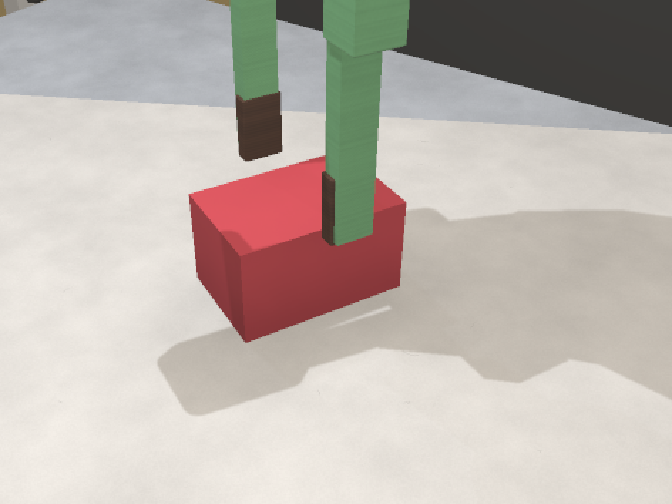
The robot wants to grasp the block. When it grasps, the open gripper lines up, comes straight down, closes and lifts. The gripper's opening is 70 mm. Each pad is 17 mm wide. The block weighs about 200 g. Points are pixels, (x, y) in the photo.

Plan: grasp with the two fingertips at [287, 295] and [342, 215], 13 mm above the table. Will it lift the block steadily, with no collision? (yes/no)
no
